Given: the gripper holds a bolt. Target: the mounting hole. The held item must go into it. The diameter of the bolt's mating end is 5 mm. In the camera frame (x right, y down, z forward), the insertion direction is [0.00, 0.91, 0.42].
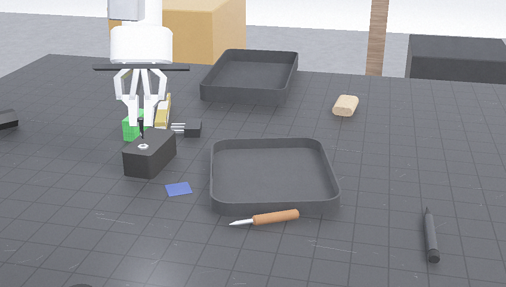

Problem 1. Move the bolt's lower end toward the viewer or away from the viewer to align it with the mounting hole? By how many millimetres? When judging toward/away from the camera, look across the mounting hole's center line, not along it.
Can't tell exactly from this view: probably between 3.0 mm toward and 10.0 mm away. A closer look or another angle would help.

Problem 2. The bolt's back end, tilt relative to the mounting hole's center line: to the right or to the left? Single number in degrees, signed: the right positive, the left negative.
0

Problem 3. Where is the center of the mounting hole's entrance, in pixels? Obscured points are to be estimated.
[143, 145]

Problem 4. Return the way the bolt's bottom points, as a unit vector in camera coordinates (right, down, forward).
[0.00, 0.91, 0.42]

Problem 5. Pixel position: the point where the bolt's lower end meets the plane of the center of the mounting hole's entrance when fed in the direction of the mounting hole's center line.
[142, 145]
